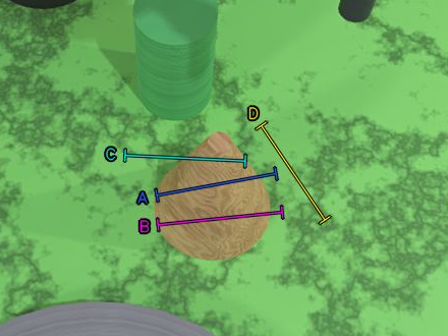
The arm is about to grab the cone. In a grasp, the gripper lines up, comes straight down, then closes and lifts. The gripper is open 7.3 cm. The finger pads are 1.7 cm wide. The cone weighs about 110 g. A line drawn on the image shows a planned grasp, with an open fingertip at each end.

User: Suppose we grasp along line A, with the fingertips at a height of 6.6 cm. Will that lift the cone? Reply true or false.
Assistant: false
